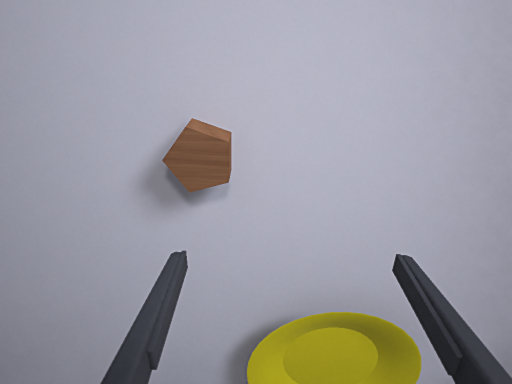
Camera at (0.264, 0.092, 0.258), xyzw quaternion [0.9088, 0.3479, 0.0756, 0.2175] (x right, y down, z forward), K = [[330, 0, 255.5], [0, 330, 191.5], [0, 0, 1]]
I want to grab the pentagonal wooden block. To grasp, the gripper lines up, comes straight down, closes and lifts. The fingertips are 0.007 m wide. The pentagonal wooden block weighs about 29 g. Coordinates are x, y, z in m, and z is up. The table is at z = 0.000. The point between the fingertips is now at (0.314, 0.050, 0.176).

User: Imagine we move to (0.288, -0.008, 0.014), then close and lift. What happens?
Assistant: It's held firmly, and lifts cleanly.

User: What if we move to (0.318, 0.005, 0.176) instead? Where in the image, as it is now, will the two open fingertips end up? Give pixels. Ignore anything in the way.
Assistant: (121, 337) and (299, 340)

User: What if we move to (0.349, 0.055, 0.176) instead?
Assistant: (280, 305) and (471, 308)

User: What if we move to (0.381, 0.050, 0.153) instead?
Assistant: (322, 308) and (471, 310)

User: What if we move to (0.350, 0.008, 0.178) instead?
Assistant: (197, 378) and (364, 381)

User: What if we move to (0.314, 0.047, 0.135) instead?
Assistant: (201, 203) and (352, 205)

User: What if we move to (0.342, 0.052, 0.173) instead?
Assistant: (258, 293) and (446, 296)

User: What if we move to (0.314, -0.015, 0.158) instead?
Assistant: (105, 322) and (255, 325)

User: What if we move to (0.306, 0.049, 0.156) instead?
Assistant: (178, 212) and (356, 214)
